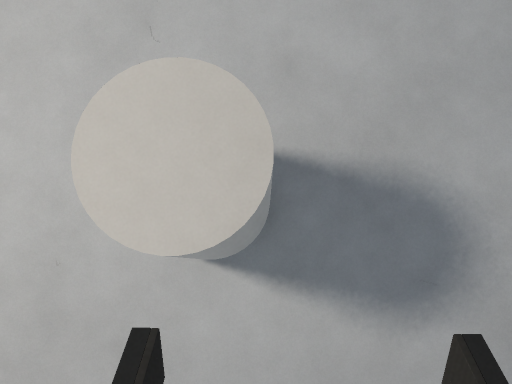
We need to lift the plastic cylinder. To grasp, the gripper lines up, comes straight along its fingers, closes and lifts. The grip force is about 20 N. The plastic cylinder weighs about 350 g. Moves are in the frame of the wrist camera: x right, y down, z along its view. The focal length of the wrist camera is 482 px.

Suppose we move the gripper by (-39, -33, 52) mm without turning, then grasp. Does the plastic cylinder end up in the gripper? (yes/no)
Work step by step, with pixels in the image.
Open fingertips: (82, 212) and (278, 215)
Their height above the table: 96 mm
Way in: clear.
The fingers overlap it by 22 mm from their tips.
Width at the pads: 61 mm
Once gripped, the pads press on it about 20° from head-on.
Weight: about 350 g
Center of mass: (196, 182)
The pads can hold that.
Answer: yes

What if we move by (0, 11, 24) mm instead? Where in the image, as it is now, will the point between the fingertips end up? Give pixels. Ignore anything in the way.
(296, 365)

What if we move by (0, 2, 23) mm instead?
(296, 335)

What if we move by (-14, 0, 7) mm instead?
(246, 346)

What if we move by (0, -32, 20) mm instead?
(296, 221)

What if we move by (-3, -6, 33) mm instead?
(283, 302)

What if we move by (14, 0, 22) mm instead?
(345, 330)
